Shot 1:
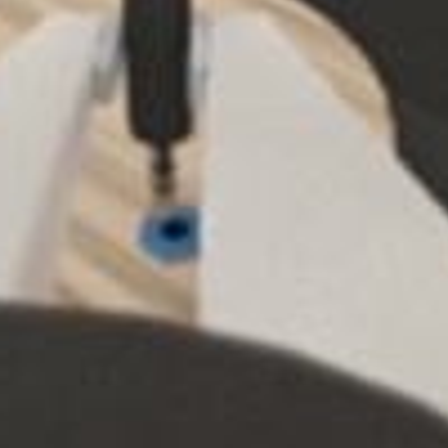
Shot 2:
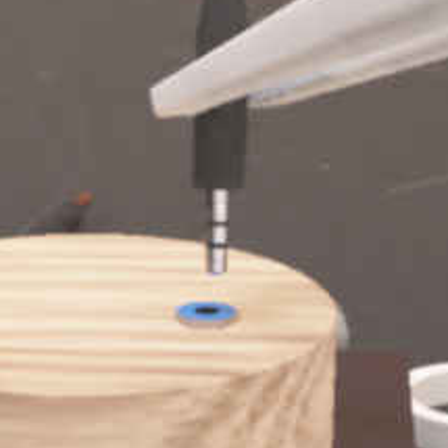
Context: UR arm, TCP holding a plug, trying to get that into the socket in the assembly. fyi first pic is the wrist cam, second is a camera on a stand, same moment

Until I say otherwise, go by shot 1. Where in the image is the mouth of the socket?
[174, 229]
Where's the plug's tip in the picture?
[163, 209]
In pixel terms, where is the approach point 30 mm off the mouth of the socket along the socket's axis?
[150, 62]
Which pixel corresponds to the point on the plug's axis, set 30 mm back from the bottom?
[157, 22]
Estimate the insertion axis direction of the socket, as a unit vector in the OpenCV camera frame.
[0.08, 0.80, 0.59]
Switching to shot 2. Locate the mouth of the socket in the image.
[206, 310]
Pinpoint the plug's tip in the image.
[215, 273]
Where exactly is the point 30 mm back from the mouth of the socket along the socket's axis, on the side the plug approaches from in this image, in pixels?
[209, 127]
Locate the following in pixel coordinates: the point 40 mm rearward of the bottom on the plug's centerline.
[223, 17]
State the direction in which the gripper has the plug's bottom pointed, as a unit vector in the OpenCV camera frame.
[0.00, 0.97, 0.25]
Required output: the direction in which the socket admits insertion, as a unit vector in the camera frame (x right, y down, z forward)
[0.02, 0.94, 0.34]
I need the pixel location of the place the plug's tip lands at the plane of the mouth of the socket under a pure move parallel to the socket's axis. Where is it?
[215, 315]
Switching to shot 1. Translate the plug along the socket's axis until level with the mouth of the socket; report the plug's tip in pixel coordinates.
[169, 245]
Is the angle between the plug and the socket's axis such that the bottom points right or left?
Left
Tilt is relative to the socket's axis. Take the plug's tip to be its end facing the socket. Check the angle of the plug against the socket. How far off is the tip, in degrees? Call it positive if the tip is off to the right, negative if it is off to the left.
-5°
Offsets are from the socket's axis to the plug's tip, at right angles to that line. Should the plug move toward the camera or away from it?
away
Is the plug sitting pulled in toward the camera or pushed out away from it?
Pulled in toward the camera, 2.6 mm.
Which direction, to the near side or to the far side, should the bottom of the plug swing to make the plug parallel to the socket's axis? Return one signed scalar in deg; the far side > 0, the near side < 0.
+3
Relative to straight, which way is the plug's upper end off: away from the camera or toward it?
Its upper end is off away from the camera.
